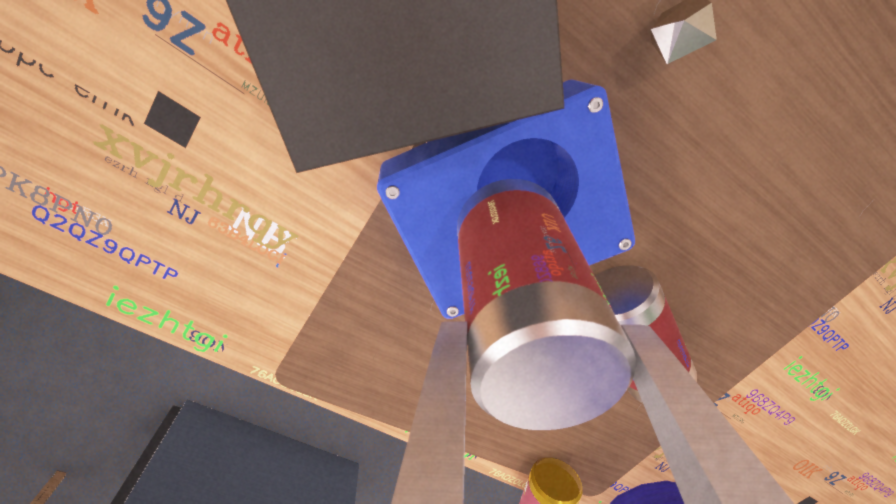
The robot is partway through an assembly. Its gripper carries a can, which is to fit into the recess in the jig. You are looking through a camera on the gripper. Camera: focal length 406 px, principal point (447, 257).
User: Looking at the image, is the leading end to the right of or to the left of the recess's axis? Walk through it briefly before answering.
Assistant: Leading end at (507, 223), recess at (528, 190)
Gap along the axis ≈ 12.2 mm
Pushed straight in, it lands at (500, 211)
Its miss has a component of 26.1 px to the left
Scale that way ≈ 2.51 px/mm
Offset = 26.1 / 2.51 = 10.4 mm
Answer: Left

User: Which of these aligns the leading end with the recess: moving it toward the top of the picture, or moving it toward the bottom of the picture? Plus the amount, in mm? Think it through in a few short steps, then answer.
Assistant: Leading end at (507, 223), recess at (528, 190)
Gap along the axis ≈ 12.2 mm
Pushed straight in, it lands at (500, 211)
Its miss has a component of 19.2 px toward the bottom of the picture
Scale that way ≈ 2.42 px/mm
Offset = 19.2 / 2.42 = 7.9 mm
Answer: Up, 7.9 mm

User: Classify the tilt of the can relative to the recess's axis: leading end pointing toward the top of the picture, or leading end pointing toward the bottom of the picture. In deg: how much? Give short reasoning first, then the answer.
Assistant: Leading end at (507, 223)
50 mm back along its center line: (534, 317)
If it were straight, that would be at (549, 299)
The difference has a component of 18.1 px toward the bottom of the picture
At about 3.13 px/mm, that's 18.1 / 3.13 = 5.8 mm
Its rear end leans asin(5.8 / 50) = 7° that way, so its leading end points toward the top of the picture
Answer: Up, 7 degrees

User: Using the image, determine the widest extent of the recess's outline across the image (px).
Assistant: 107 px

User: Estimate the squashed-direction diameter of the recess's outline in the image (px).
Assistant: 94 px

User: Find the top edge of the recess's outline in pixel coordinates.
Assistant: (533, 138)

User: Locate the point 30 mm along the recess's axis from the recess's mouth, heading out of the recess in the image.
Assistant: (552, 221)

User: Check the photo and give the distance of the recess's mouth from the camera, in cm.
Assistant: 16.3 cm

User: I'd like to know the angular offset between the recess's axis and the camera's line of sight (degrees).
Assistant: 25 degrees
